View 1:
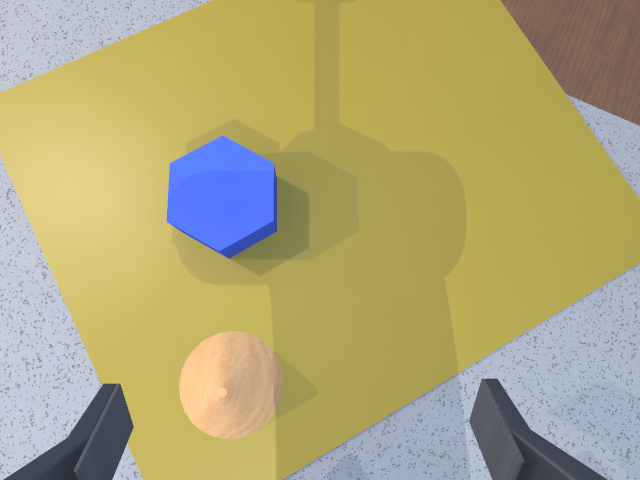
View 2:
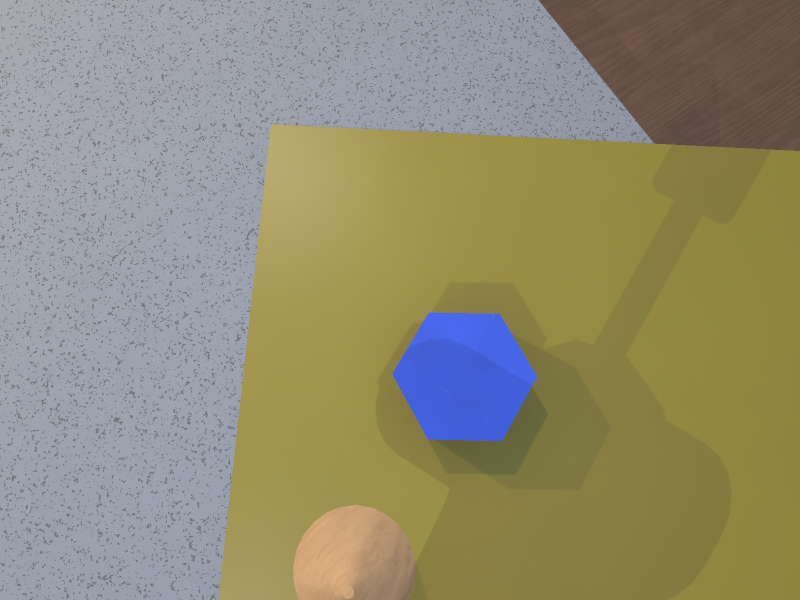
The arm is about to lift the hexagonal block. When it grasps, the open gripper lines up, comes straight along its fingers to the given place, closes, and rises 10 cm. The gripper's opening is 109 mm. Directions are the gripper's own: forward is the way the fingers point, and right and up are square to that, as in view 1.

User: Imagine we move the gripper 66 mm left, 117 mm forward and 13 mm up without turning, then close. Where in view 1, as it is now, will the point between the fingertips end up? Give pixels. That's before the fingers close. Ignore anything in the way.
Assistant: (182, 207)

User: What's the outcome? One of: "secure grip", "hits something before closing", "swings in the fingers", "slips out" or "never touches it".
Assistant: secure grip

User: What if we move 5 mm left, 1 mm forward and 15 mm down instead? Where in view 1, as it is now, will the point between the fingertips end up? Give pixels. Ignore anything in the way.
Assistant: (289, 431)

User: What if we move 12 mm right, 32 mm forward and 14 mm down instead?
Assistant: (333, 360)
